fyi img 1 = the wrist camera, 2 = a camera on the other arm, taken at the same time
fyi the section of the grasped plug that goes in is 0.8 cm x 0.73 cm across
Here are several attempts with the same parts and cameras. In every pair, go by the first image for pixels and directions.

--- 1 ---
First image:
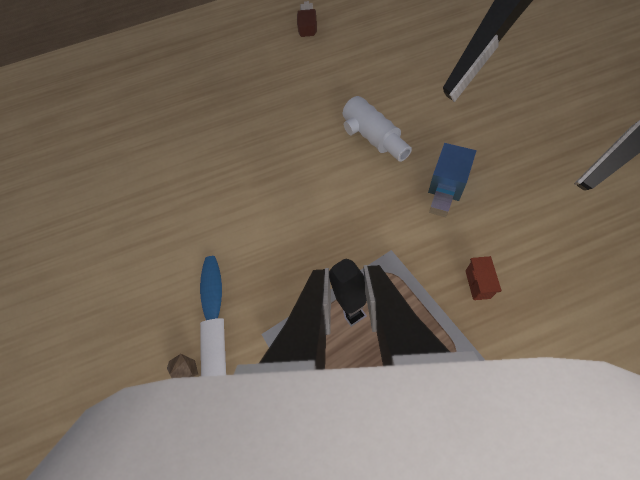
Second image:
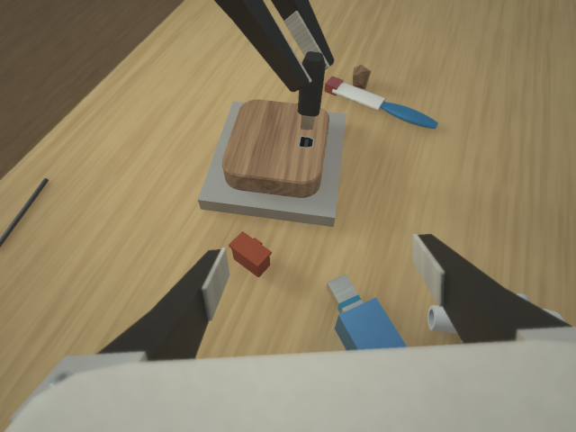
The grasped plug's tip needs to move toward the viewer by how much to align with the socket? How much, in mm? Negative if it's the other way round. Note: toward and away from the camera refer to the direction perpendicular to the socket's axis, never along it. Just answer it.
-0.1

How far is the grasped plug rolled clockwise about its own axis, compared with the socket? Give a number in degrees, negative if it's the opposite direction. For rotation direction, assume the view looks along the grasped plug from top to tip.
1

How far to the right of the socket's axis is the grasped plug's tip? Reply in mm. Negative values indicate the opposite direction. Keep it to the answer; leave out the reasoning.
-0.3

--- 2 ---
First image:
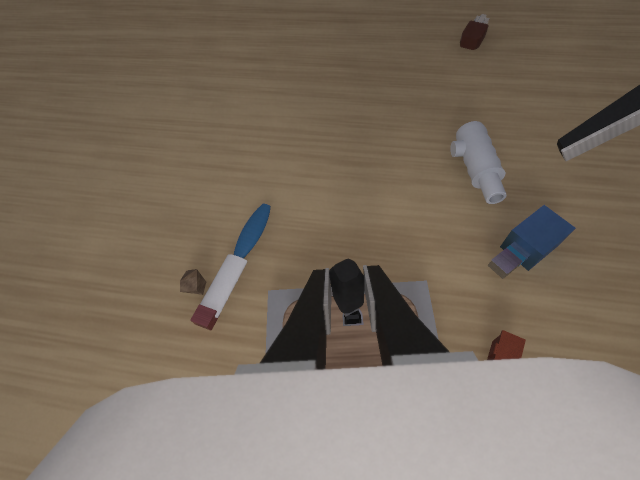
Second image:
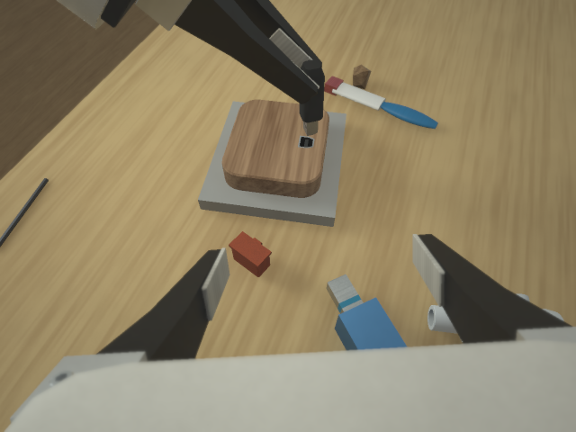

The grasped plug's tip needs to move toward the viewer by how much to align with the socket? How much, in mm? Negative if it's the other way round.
2.0

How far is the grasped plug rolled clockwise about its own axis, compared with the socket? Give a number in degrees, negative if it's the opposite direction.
-24

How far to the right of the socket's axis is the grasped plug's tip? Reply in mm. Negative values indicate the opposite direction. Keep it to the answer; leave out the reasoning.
-1.8

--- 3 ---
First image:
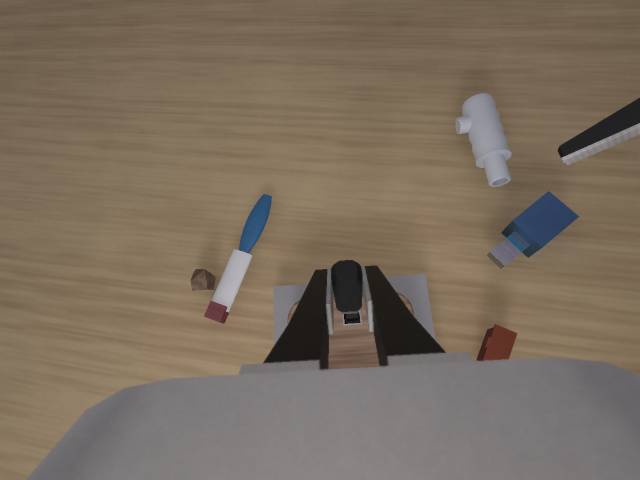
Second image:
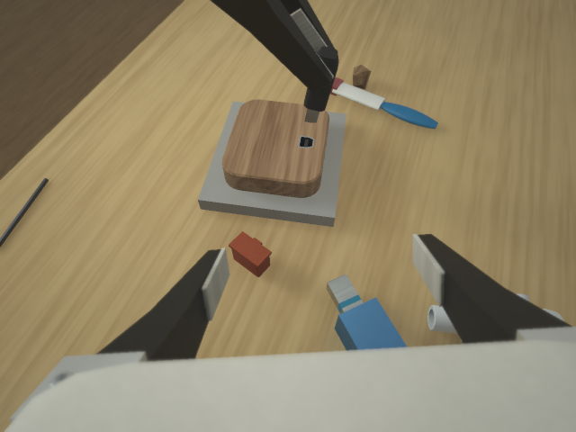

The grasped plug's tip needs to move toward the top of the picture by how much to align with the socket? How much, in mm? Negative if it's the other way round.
-1.9

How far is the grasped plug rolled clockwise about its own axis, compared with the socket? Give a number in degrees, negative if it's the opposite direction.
1

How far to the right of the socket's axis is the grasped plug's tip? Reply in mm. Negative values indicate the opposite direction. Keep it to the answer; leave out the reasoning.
-0.2

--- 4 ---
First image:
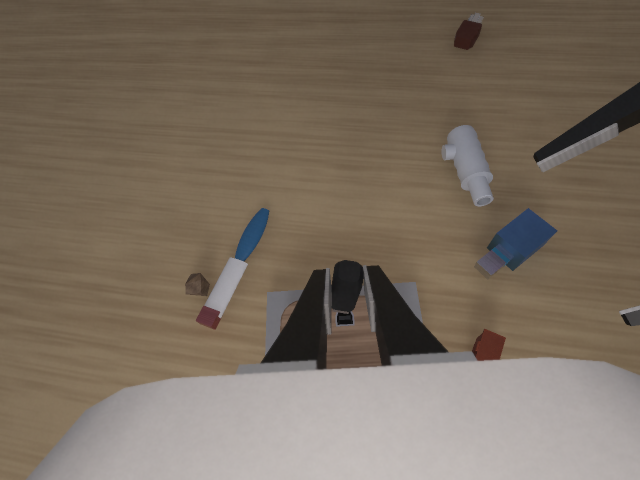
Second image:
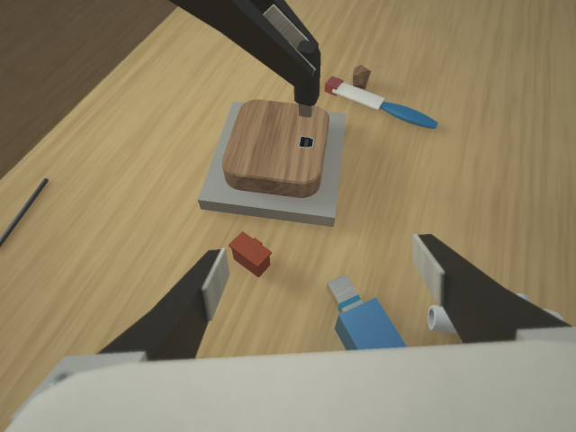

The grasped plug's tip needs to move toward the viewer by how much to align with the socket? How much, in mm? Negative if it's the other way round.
-0.8

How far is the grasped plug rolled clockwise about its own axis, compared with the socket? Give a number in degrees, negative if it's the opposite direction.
11

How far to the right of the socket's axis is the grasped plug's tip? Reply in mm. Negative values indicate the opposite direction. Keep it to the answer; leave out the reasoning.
-1.1
